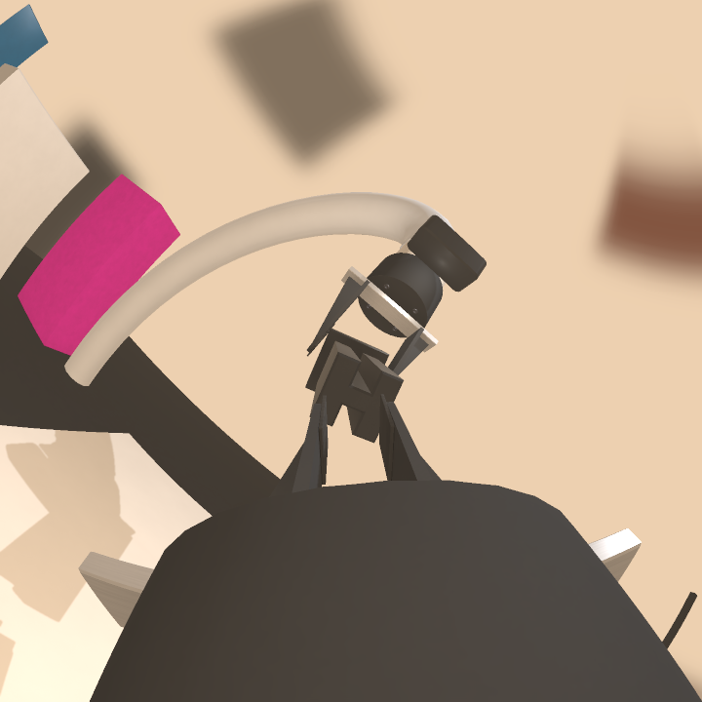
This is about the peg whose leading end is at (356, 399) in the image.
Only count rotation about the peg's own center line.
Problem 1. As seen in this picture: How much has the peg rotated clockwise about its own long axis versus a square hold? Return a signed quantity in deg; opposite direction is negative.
-17

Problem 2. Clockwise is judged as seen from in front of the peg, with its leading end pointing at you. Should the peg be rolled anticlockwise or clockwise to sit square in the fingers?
Clockwise
